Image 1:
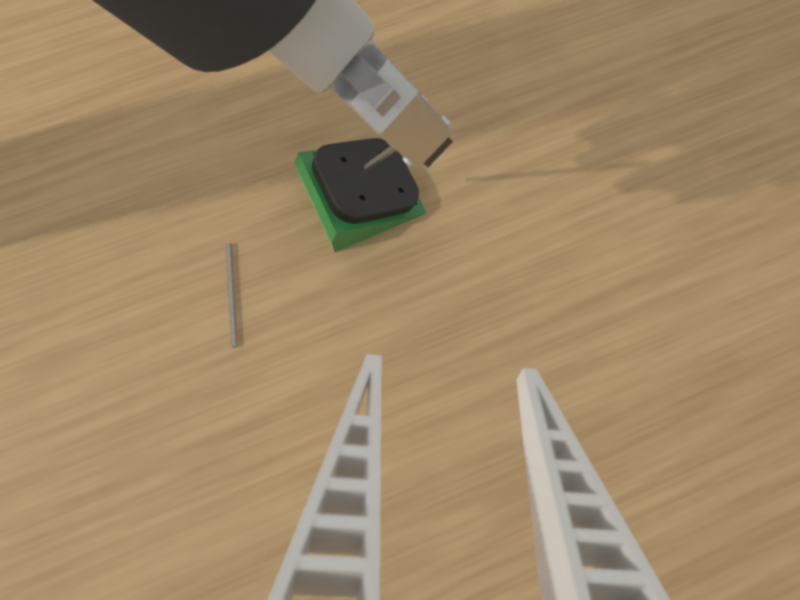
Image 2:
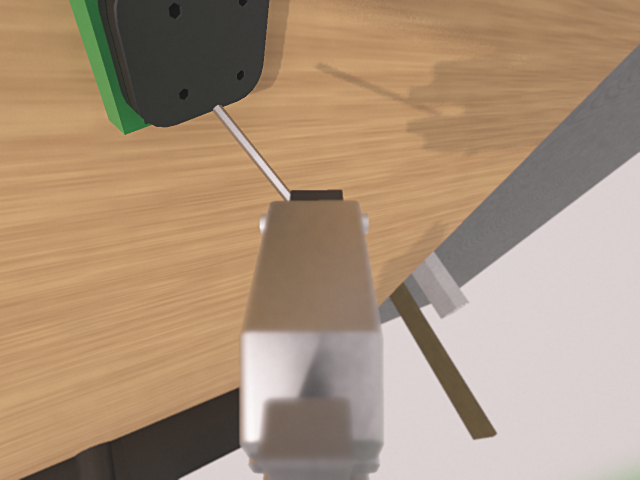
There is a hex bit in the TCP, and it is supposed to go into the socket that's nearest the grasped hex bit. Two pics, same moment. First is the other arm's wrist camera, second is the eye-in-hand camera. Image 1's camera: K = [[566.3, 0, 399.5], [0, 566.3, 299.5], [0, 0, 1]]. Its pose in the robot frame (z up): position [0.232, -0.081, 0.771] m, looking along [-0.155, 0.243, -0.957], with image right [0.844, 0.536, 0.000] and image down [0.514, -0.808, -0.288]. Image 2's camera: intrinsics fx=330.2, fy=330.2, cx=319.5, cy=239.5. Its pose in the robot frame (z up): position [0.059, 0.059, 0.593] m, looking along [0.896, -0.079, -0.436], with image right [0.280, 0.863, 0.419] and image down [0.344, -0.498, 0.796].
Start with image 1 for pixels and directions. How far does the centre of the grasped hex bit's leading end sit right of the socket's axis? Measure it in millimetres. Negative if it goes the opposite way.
-5.7
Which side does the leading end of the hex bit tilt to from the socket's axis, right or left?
Left
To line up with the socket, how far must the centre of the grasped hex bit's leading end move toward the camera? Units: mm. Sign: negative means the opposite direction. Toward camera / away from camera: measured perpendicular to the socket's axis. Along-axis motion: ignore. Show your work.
Image 1: leading end at (366, 167), socket at (362, 197)
Image 2: leading end at (216, 107), socket at (184, 94)
Let g be the gap along the axis, d the offset away from image 1's camera, and s the offset to the right in image 1
s ≈ -5.7 mm
In image 1 it looks 15.2 mm out along the axis: 0.65 g + 0.76 d + 0.01 s = 15.2
In image 2 it looks -3.4 mm across the axis (down is positive): -1.0 d - 0.07 s = -3.4
Solving: g = 19.0 mm, d = 3.8 mm
So: 3.8
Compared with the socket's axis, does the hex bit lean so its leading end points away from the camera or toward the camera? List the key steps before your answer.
Leading end at (366, 167)
20 mm back along its center line: (383, 155)
If it were straight, that would be at (378, 143)
The difference has a component of 6.1 px toward the camera
At about 1.4 px/mm, that's 6.1 / 1.4 = 4.4 mm
Its rear end leans asin(4.4 / 20) = 13° that way, so its leading end points away from the camera
So: Away
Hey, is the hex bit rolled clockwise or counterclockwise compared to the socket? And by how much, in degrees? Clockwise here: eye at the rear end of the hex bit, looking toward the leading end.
Hard to tell from this view: somewhere between 18° clockwise and 12° counterclockwise. I'd look again from closer, or from another side.
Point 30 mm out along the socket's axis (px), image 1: (380, 164)
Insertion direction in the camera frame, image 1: [-0.36, 0.43, 0.83]
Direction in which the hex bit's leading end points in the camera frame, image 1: [-0.49, 0.12, 0.86]
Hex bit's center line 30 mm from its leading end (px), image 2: (274, 179)
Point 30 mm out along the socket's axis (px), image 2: (241, 141)
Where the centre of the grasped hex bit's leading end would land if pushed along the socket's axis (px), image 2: (179, 77)
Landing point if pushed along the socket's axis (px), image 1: (356, 188)
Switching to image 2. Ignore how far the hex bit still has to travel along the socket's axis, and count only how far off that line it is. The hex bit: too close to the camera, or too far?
Too close
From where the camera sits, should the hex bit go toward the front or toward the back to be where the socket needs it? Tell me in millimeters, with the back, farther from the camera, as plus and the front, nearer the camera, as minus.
+5.8 mm
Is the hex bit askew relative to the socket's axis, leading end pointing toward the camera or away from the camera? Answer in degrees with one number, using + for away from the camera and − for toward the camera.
-16
